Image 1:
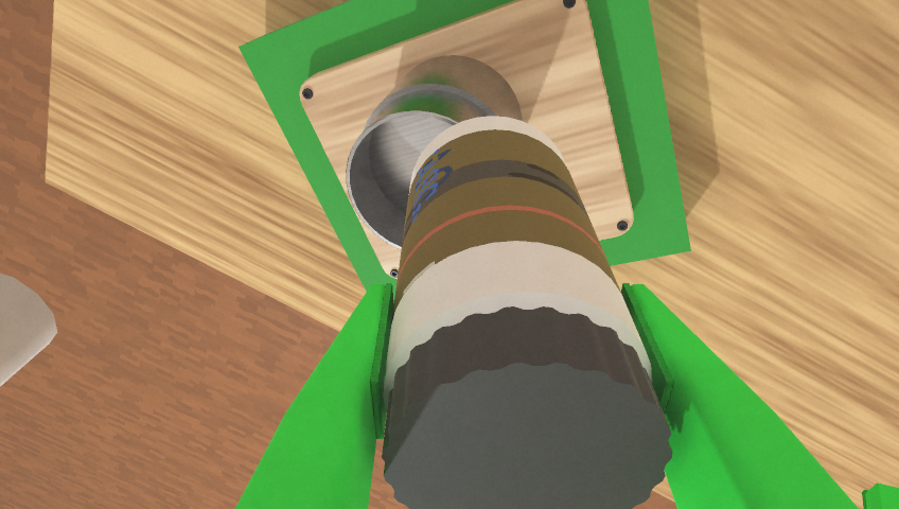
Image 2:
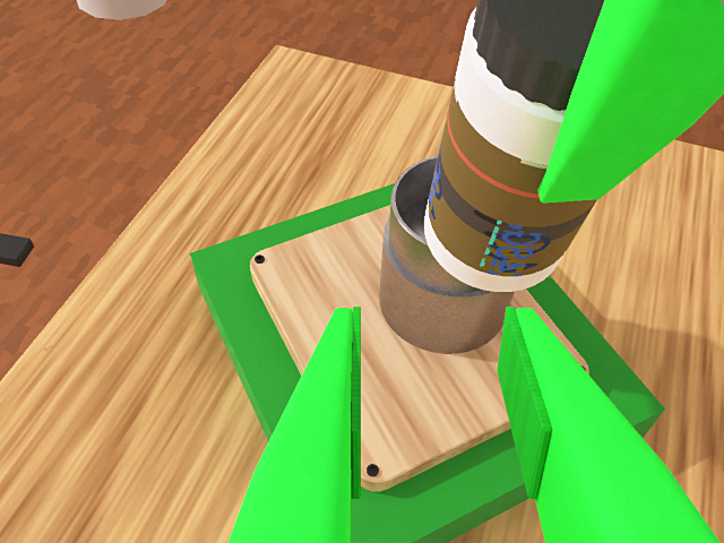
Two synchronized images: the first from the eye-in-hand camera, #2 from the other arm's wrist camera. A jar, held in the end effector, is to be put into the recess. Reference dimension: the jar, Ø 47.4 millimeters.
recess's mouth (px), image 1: (421, 189)
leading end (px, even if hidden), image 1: (489, 190)
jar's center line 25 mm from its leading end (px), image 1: (494, 232)
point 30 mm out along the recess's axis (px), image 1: (397, 237)
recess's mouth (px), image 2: (461, 200)
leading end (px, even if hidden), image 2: (493, 232)
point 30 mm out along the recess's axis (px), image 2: (474, 135)
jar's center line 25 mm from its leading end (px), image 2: (510, 188)
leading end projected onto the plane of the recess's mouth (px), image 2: (489, 245)
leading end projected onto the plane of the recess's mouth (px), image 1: (491, 180)
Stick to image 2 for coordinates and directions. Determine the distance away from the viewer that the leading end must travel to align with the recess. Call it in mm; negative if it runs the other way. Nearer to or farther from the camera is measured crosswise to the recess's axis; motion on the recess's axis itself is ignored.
19.0
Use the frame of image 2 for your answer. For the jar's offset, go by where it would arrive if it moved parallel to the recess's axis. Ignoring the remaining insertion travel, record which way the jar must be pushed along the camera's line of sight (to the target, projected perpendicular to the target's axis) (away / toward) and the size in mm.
Away, 19.0 mm
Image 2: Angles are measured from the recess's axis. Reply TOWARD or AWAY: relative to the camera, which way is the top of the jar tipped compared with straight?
TOWARD
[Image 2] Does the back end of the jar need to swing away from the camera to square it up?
Yes
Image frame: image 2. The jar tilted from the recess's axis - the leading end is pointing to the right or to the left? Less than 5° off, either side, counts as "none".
none
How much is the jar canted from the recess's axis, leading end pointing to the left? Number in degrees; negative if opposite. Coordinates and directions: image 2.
3.8
